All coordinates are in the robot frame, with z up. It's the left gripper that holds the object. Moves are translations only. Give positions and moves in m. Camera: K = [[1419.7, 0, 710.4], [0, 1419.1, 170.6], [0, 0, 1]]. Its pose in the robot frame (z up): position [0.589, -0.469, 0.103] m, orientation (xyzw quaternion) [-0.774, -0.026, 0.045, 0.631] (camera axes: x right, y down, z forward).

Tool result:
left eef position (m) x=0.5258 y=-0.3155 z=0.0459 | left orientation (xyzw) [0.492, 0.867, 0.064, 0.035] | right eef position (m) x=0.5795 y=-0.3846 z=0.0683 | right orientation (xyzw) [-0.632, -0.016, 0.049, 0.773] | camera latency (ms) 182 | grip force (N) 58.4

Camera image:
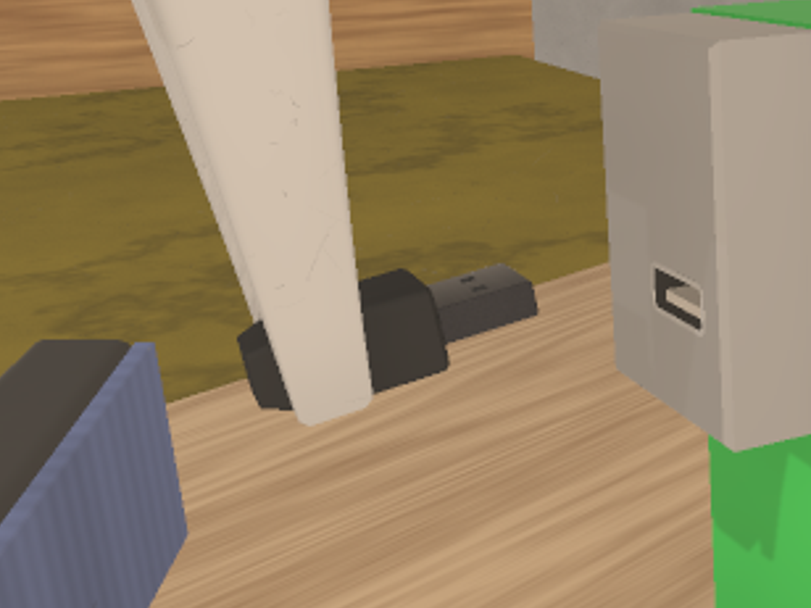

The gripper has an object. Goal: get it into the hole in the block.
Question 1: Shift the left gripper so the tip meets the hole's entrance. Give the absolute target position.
x=0.5459 y=-0.3209 z=0.0460
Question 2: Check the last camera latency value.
182 ms
